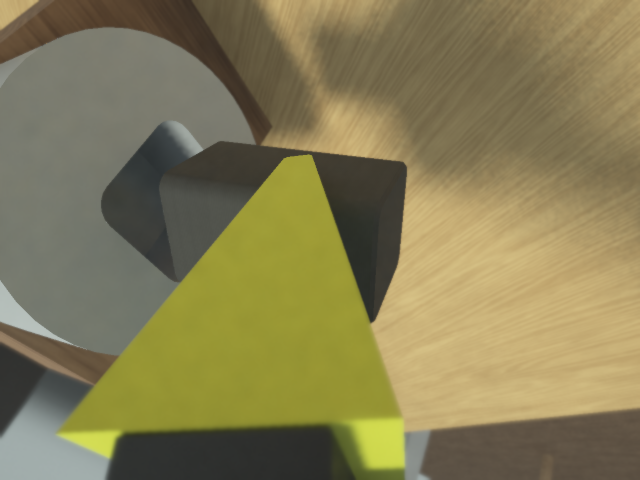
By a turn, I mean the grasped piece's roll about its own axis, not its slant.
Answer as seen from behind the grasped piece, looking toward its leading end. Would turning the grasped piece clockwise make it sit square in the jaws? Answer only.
no
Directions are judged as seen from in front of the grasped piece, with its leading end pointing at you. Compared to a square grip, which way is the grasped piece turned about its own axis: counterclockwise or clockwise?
counterclockwise
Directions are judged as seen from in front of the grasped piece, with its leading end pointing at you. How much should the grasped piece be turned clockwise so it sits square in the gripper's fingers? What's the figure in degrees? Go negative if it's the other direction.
25
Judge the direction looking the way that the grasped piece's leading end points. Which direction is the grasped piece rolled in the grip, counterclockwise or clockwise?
clockwise
